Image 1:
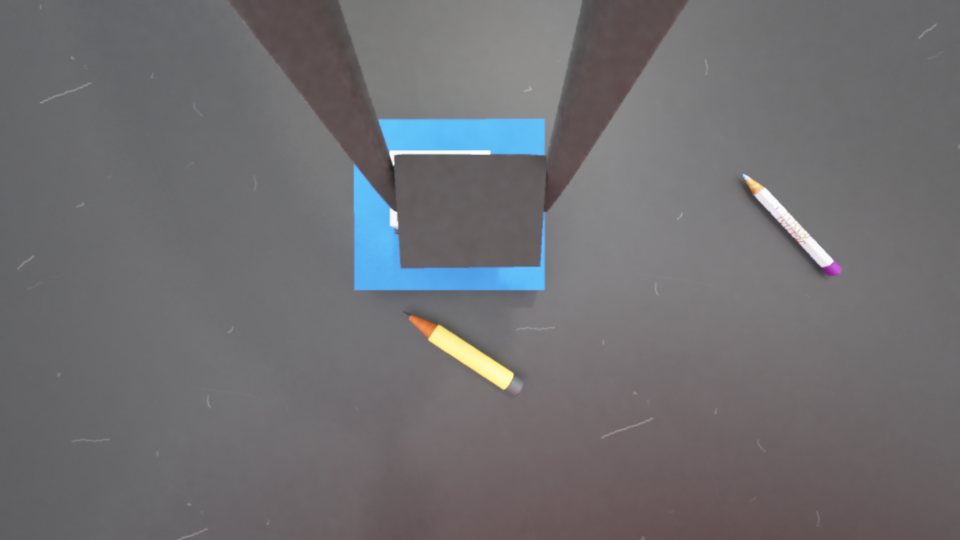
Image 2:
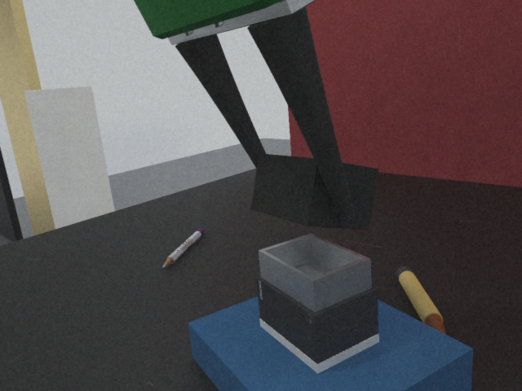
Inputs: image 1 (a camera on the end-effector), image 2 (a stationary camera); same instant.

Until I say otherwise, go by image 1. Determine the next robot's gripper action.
Swing the held box lid's rear end 4° to the left and 18° toward the top of the picture, pivoting on its lower end. Move the held box lid 1.53 cm to the left and 0.95 cm toward the top of the picture. Then guide it straight on.
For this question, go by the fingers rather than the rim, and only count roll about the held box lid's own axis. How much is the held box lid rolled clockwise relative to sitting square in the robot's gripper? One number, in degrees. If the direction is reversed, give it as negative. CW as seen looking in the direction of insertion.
+1
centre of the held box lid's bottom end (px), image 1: x=468, y=201
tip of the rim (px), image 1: x=440, y=188
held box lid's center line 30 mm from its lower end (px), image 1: x=470, y=212
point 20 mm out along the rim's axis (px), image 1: x=435, y=179
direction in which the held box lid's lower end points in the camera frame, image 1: [-0.06, -0.31, 0.95]
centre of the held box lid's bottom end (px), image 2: x=307, y=219
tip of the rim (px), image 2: x=311, y=254
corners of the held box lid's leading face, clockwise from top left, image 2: x=250, y=209, x=307, y=214, x=369, y=230, x=307, y=226
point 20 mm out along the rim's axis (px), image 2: x=309, y=220
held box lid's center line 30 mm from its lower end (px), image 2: x=314, y=168
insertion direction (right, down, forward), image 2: [0.09, 0.96, 0.27]
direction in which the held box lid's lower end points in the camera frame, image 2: [-0.14, 0.99, 0.06]
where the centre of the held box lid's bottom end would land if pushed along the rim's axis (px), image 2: x=308, y=242
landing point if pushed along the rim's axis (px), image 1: x=469, y=206
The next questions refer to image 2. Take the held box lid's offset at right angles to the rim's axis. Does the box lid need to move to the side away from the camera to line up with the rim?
No
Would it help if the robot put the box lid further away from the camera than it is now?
No
